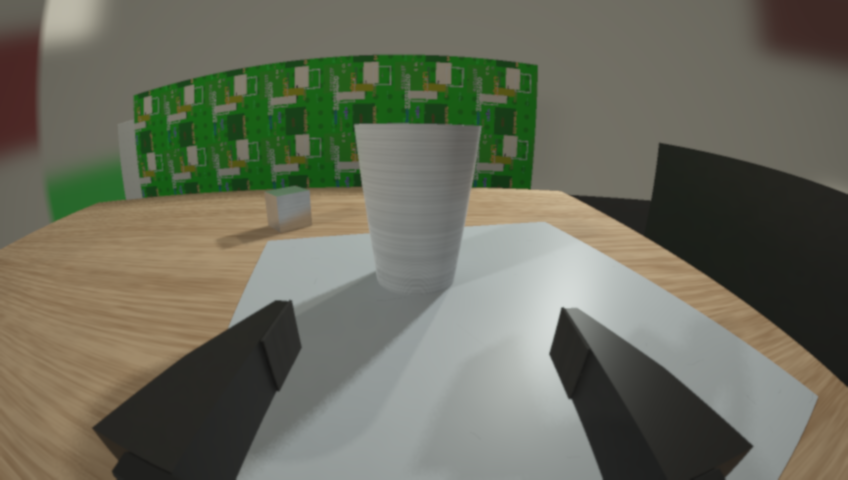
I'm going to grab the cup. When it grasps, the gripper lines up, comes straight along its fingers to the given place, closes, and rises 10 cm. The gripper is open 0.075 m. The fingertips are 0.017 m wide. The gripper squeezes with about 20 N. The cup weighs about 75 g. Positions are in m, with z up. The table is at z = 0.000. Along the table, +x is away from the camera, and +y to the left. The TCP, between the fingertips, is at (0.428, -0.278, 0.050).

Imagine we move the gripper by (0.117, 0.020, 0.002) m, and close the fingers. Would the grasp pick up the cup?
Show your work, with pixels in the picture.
Open fingertips: (332, 210) and (453, 212)
Their height above the table: 0.052 m
Way in: a finger hits the cup at (455, 201).
Answer: No.

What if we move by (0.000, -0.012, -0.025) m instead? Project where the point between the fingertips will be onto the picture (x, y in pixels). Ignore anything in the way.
(461, 392)

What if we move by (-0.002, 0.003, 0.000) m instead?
(415, 336)

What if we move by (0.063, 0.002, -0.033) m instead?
(420, 310)

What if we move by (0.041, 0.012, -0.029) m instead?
(396, 329)
